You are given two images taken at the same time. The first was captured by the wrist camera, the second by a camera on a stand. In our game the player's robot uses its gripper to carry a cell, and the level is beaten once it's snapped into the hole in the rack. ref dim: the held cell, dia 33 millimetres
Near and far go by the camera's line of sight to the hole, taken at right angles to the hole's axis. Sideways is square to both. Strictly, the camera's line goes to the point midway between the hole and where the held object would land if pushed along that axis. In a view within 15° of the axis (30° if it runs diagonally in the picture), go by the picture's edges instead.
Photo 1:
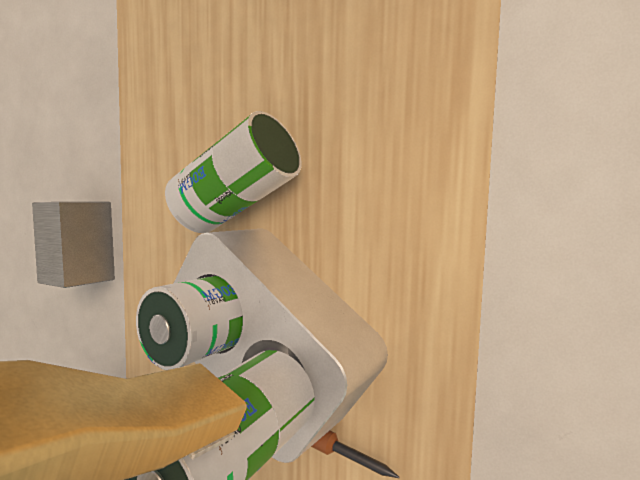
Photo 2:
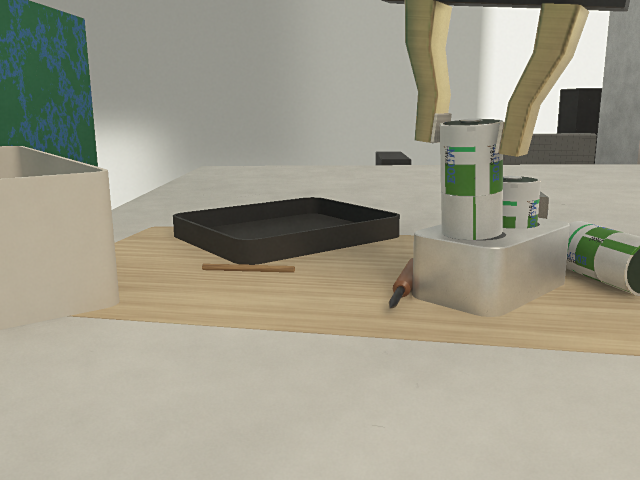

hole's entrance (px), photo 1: [273, 383]
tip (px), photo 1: [279, 389]
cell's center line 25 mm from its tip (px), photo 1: [238, 420]
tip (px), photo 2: [471, 232]
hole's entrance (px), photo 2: [473, 233]
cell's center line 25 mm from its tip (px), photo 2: [471, 188]
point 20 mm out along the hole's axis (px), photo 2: [475, 198]
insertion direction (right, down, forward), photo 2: [0.01, 0.97, 0.23]
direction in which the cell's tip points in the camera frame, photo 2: [0.07, 0.96, 0.27]
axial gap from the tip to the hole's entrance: 1.4 mm
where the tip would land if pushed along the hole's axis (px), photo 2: [471, 234]
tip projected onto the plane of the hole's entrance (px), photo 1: [281, 388]
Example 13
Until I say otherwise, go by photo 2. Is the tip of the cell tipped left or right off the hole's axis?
right
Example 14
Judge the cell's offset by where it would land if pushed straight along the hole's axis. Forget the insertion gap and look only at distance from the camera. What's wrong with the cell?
Too close to the camera.
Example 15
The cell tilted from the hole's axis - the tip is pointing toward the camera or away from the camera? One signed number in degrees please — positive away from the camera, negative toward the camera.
3.6
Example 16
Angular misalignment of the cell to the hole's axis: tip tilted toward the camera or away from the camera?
away
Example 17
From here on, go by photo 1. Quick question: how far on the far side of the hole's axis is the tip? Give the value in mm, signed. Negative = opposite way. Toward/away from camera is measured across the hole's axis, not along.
-2.4
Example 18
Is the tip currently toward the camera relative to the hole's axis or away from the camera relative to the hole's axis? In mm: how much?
2.4 mm toward
